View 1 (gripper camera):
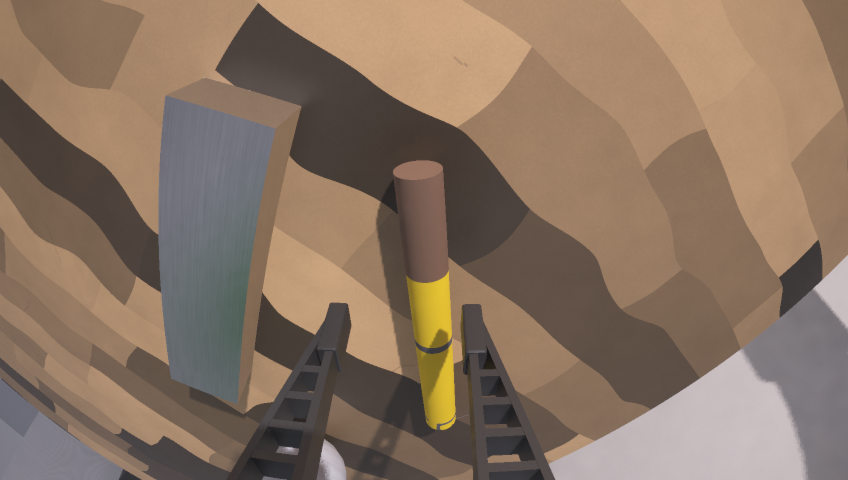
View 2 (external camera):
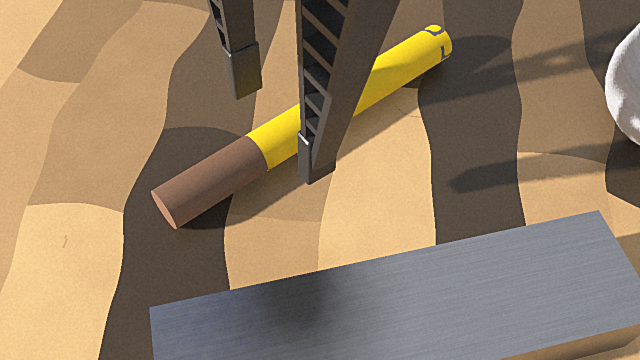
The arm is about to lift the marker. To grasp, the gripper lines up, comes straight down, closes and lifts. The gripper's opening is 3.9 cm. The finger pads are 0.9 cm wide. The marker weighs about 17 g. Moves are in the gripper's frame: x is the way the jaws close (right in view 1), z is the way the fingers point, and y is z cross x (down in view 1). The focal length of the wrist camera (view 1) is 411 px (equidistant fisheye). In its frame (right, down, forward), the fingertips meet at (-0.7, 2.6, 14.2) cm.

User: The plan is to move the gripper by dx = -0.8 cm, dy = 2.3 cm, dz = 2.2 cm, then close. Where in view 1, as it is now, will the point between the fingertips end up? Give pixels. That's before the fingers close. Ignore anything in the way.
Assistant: (391, 320)

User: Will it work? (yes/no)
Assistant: no

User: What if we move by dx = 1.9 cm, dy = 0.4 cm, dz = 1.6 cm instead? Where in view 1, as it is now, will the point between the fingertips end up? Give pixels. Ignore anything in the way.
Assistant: (456, 294)
